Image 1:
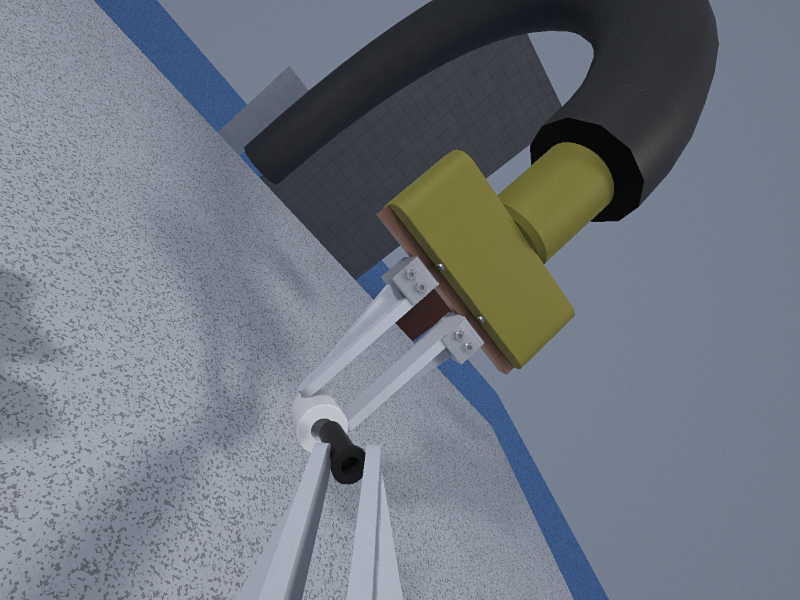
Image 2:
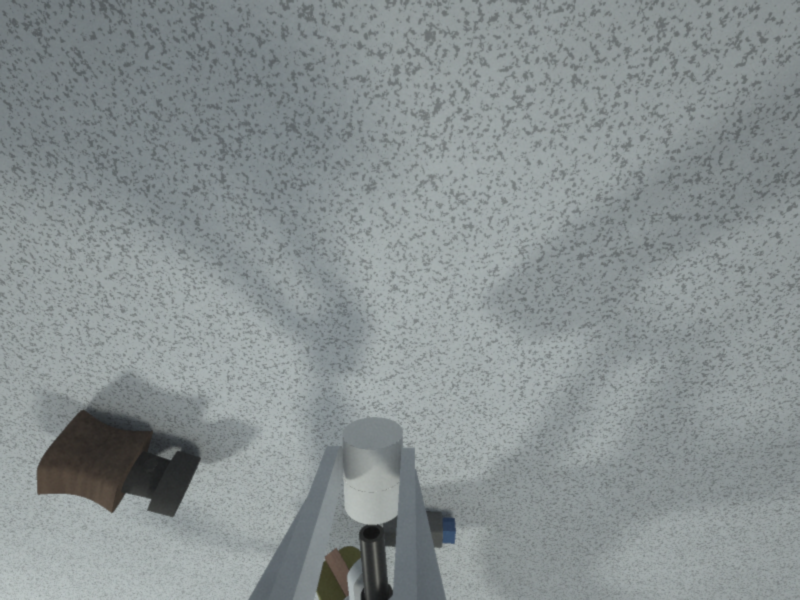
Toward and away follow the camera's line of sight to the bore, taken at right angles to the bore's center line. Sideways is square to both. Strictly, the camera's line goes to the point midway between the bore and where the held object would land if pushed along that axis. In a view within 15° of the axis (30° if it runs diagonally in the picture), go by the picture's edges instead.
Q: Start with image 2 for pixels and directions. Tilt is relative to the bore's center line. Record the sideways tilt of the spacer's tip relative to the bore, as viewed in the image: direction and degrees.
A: Left, 3°
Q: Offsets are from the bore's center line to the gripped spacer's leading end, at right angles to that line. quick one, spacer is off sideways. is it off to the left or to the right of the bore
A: to the left
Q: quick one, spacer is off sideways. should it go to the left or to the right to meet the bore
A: to the right
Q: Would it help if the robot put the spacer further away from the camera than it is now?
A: Yes
